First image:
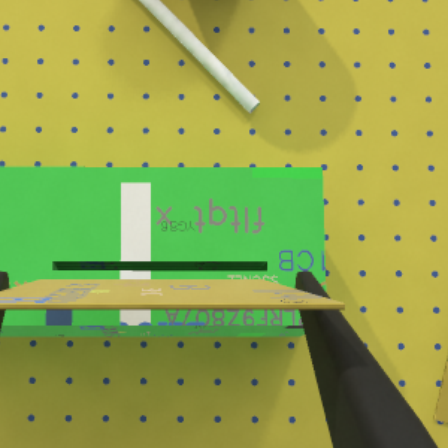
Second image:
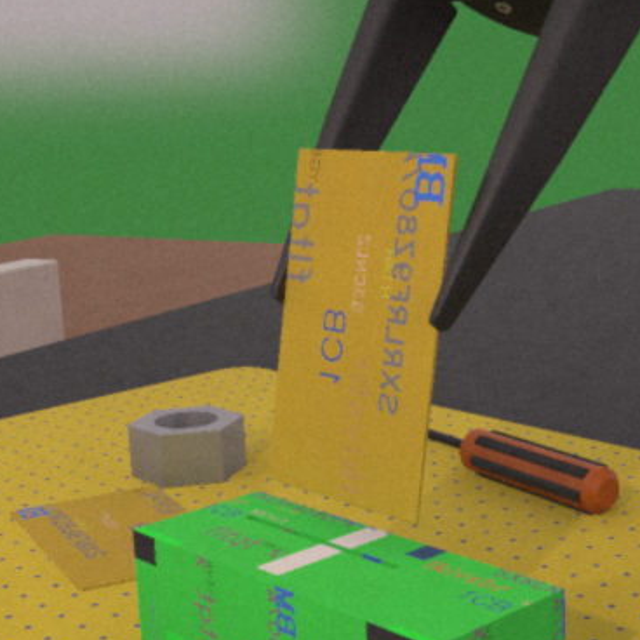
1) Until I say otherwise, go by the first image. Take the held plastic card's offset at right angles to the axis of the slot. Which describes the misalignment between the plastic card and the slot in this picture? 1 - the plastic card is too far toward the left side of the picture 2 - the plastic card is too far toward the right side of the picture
1

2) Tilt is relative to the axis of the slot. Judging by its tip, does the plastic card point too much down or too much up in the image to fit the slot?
up

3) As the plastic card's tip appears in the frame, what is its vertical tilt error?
Tip tilted up

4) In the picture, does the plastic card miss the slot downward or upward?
It misses downward in the picture.

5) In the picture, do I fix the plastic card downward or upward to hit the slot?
Fix it upward in the picture.

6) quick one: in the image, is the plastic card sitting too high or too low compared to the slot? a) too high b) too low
b
